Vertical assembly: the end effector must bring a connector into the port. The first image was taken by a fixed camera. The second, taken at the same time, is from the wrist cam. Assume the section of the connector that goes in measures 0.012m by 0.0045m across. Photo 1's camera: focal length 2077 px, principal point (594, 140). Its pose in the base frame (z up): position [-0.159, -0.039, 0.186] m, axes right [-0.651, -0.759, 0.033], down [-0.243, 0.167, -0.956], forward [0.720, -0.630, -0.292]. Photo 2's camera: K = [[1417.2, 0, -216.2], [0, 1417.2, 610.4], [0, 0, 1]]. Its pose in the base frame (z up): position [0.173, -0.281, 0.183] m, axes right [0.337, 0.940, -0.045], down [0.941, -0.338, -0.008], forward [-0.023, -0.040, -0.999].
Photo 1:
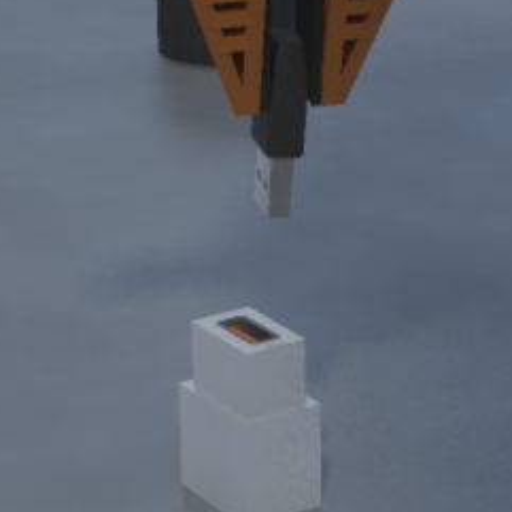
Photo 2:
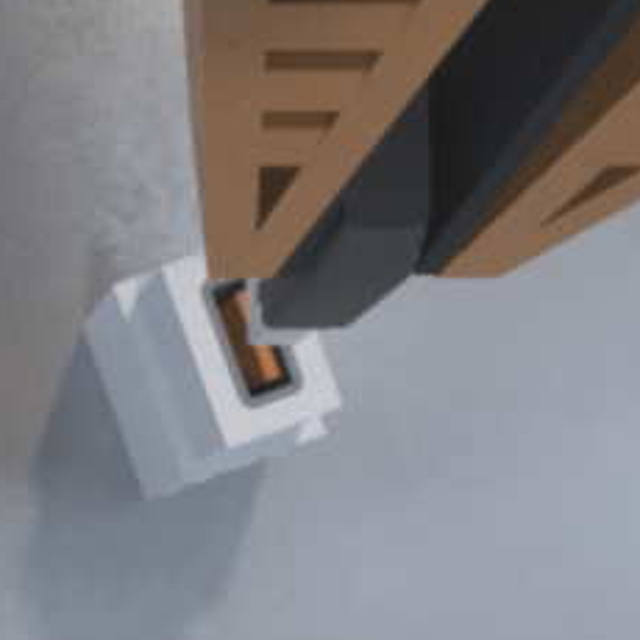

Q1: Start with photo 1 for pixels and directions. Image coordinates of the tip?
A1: (272, 208)
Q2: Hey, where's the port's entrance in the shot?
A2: (247, 329)
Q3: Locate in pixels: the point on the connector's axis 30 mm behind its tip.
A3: (283, 52)
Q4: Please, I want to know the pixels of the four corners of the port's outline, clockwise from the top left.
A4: (219, 322), (241, 317), (276, 337), (254, 343)
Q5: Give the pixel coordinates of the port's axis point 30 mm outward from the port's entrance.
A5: (245, 179)
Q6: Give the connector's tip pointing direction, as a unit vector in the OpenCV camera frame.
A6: [-0.11, 0.96, 0.27]
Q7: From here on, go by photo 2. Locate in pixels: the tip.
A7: (272, 276)
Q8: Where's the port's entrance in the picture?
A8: (251, 336)
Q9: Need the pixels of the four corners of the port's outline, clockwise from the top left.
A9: (209, 288), (253, 272), (294, 383), (250, 399)
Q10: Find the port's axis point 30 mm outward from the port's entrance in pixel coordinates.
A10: (354, 263)
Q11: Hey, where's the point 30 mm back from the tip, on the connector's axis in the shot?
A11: (371, 162)
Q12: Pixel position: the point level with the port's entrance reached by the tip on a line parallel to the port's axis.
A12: (204, 332)
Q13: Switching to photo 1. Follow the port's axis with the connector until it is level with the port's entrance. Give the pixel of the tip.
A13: (273, 328)
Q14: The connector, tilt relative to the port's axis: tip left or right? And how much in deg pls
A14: left, 5°
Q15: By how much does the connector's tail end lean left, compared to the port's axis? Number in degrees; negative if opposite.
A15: -5
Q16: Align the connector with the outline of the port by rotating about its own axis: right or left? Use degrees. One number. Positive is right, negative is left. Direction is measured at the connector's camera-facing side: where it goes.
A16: 20
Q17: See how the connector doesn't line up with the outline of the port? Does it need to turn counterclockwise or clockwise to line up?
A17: counterclockwise
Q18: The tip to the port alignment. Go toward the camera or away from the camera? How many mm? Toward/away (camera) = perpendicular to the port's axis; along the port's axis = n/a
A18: toward, 0.6 mm
